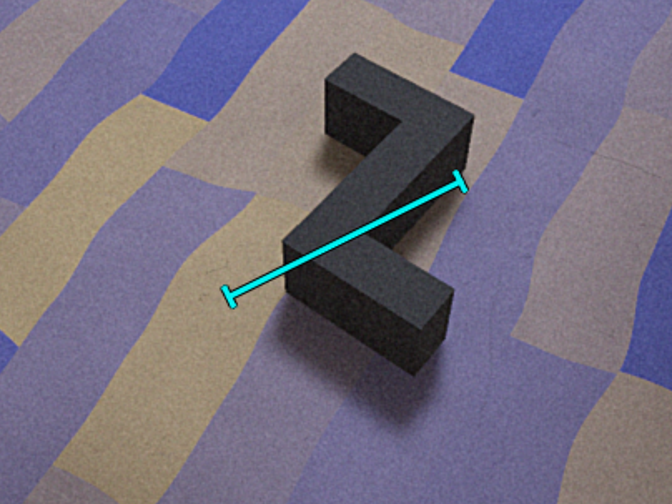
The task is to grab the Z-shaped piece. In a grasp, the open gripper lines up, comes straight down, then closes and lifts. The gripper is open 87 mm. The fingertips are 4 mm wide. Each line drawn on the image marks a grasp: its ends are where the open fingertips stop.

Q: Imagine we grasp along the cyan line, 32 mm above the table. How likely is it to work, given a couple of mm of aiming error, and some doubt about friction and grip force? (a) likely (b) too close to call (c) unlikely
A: c
